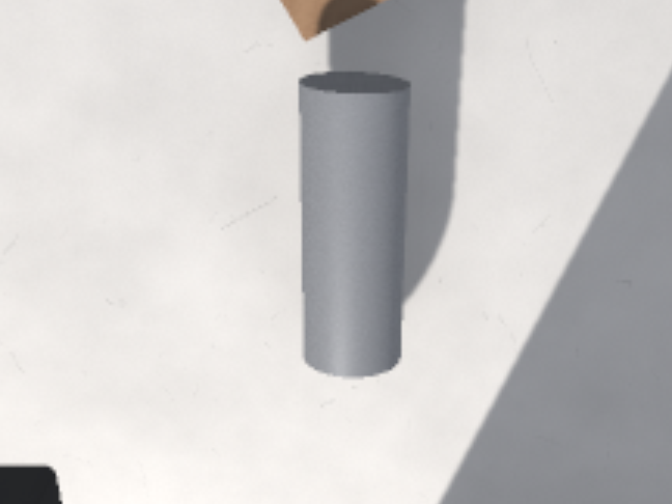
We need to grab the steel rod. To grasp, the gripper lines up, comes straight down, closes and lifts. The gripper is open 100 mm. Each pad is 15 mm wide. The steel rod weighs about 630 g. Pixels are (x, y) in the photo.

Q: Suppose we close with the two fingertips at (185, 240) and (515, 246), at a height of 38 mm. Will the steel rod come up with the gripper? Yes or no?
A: No
